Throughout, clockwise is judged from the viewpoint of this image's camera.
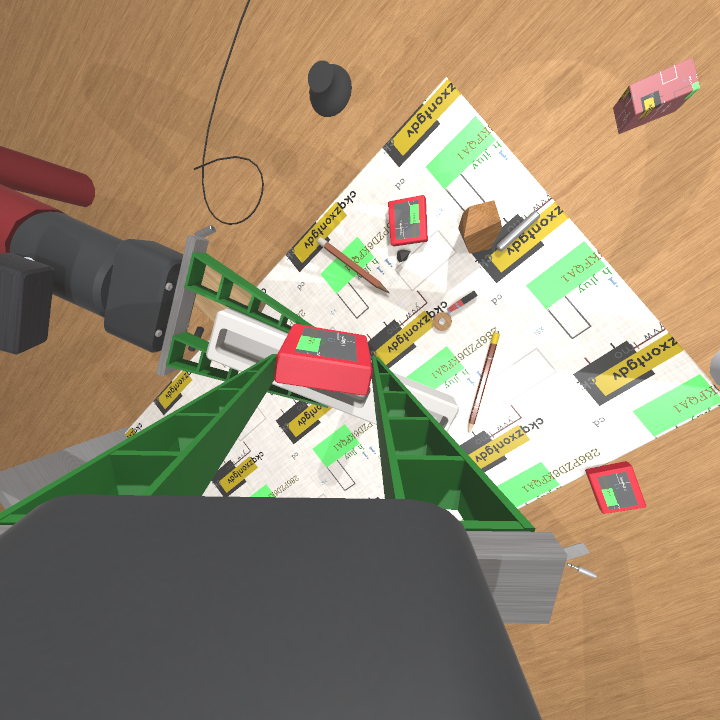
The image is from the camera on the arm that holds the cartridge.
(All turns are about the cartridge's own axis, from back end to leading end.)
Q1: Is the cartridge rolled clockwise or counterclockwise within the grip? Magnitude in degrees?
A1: clockwise, 9 degrees

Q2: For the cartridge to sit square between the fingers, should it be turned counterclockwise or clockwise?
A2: counterclockwise
